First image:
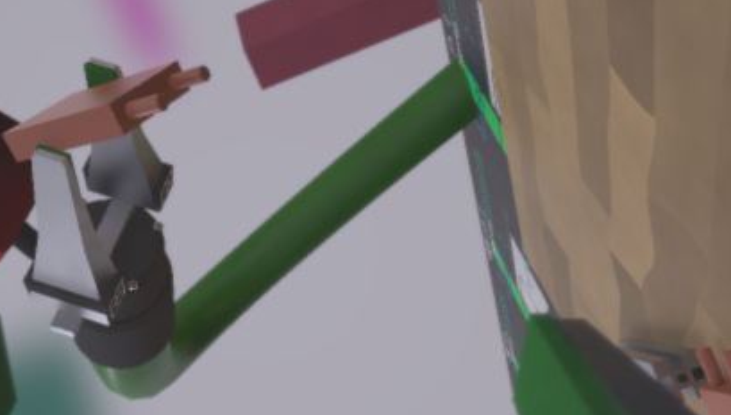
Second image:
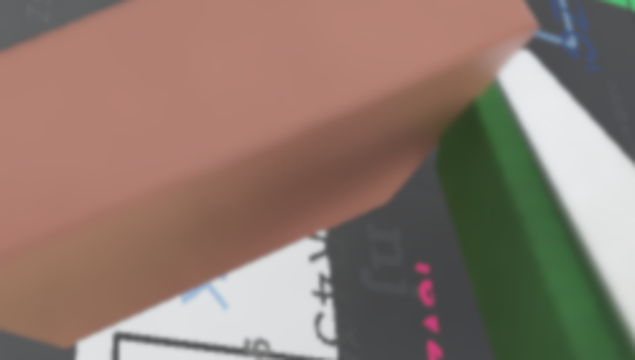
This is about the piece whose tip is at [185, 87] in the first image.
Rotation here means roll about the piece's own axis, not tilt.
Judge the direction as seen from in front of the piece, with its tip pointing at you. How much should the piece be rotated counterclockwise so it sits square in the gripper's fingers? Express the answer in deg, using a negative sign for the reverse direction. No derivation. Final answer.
23
